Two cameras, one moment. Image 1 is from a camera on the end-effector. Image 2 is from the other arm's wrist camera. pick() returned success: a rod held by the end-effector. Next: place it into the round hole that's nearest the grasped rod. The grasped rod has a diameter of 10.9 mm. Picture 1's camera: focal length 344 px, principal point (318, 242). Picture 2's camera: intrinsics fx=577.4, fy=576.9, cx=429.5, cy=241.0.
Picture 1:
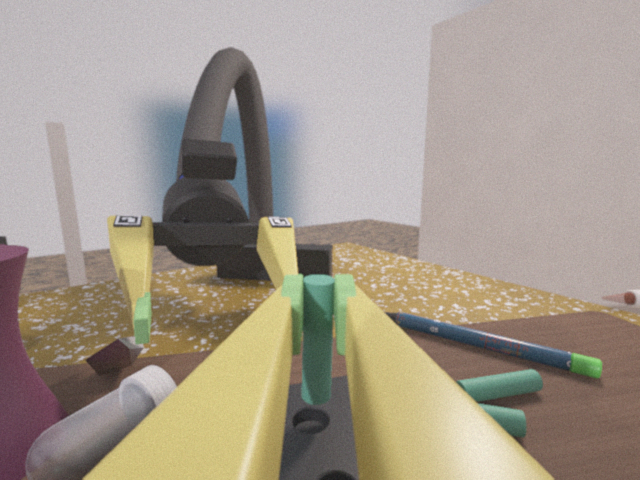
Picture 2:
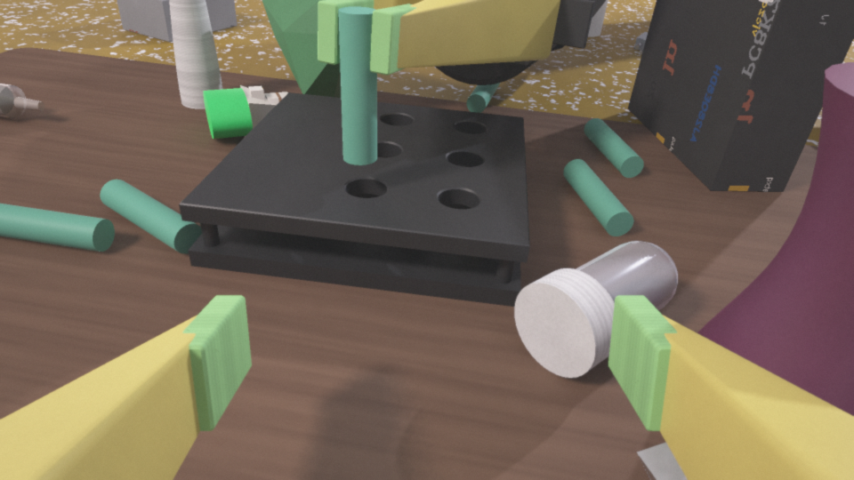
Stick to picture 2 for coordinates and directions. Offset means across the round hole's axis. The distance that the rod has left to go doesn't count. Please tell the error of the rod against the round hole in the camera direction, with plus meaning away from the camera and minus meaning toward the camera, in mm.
+0.8 mm
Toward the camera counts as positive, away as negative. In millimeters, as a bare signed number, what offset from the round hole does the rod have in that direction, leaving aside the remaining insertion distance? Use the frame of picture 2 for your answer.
-0.8
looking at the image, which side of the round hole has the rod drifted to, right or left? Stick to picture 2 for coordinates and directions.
left
